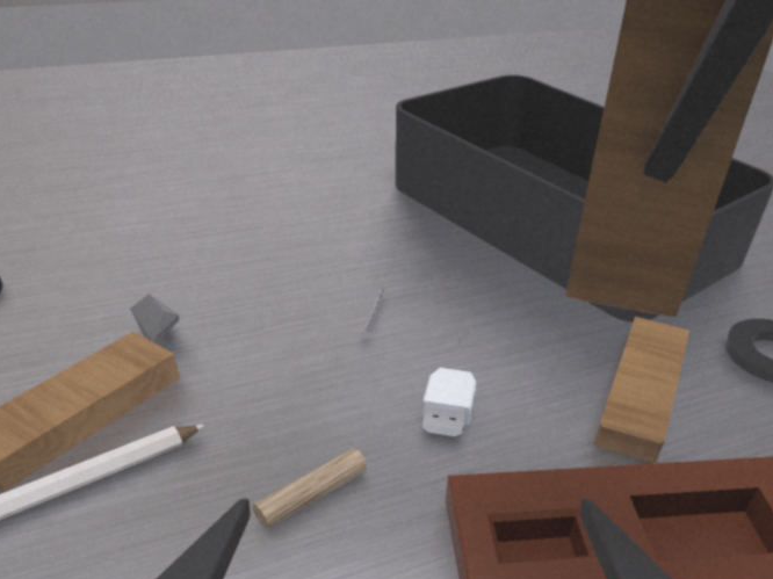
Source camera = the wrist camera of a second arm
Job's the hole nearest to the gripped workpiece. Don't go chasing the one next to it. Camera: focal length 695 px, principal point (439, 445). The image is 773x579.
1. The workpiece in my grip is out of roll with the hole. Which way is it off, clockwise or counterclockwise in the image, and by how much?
Clockwise, by 23°.
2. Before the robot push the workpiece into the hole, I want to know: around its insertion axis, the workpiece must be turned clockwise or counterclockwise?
Counterclockwise
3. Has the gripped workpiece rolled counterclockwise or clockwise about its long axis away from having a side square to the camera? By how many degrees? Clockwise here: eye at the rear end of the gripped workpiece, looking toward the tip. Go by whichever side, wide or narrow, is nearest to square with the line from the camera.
counterclockwise, 4°
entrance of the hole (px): (541, 534)
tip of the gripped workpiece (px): (621, 294)
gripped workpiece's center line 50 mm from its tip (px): (695, 25)
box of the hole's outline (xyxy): [493, 512, 590, 558]
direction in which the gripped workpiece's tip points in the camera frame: [-0.05, 0.70, 0.72]
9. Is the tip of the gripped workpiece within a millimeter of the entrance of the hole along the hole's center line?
no
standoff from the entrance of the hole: 82 mm
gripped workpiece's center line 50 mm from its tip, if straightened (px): (697, 24)
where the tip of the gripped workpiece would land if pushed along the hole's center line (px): (553, 535)
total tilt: 1°
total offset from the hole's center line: 4 mm
